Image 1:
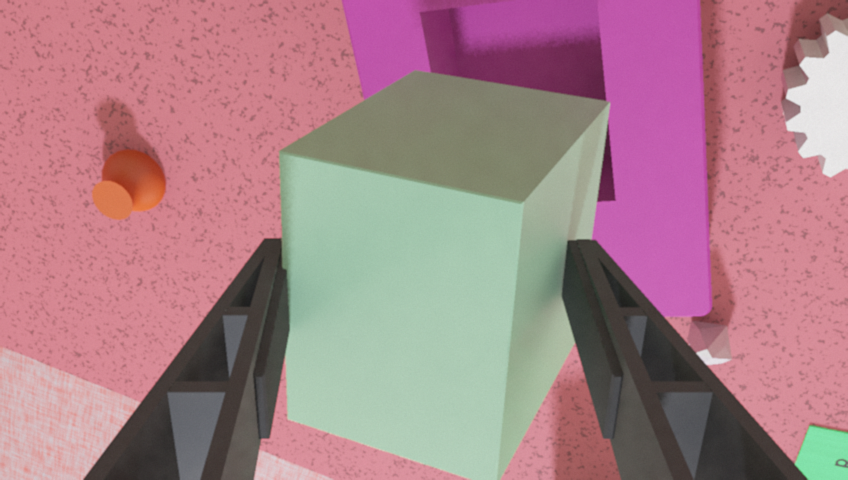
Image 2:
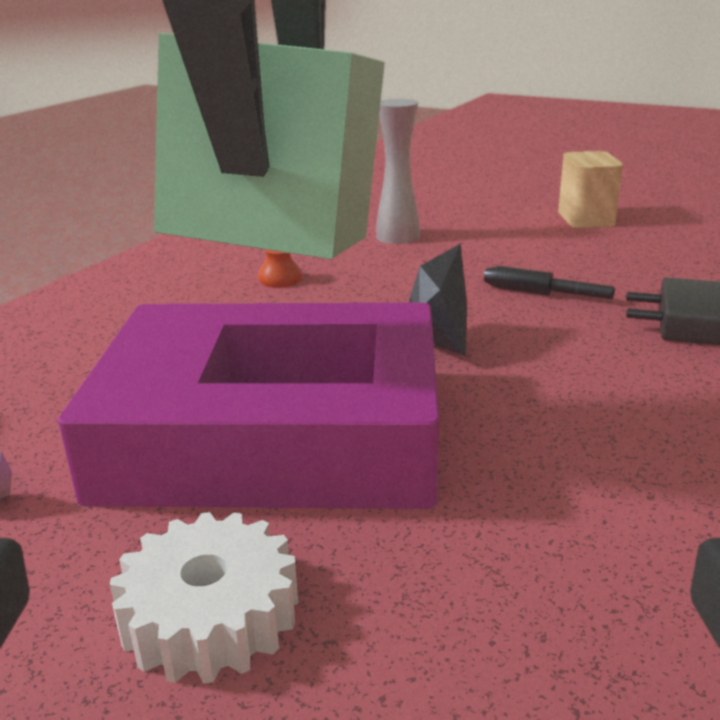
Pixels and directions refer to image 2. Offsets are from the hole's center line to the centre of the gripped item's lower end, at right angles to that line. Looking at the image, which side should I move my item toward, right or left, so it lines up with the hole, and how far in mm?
Right, 5.8 mm
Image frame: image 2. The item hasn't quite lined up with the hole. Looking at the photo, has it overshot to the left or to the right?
It has overshot to the left.
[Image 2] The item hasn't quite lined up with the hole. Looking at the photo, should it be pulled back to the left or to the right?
It should be pulled back to the right.
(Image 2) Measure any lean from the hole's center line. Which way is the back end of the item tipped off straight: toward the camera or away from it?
The back end is tipped away from the camera.
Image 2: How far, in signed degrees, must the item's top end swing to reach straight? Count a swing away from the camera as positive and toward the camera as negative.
-8.5°
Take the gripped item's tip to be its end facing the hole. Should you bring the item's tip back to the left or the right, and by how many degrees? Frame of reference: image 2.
The right, 8.5°
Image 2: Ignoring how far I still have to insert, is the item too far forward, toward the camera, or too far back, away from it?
It's too far back.
